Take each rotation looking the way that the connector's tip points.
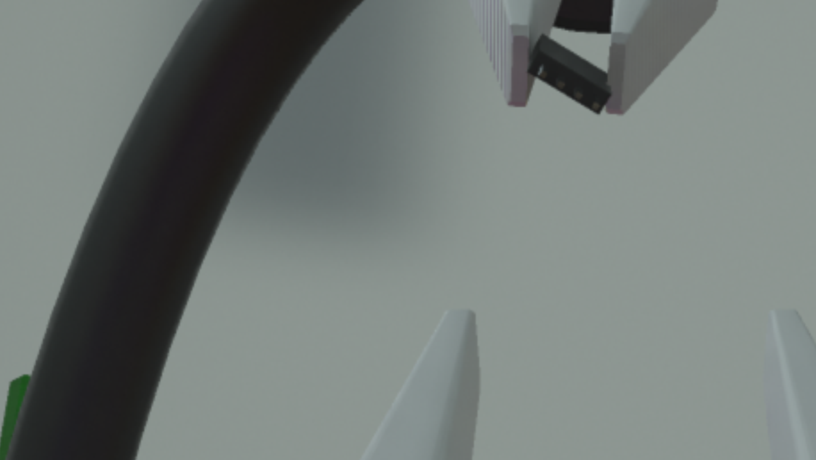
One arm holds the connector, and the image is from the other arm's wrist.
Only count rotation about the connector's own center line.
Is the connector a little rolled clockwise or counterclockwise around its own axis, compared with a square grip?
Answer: Counterclockwise
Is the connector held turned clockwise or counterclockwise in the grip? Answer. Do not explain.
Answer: Counterclockwise
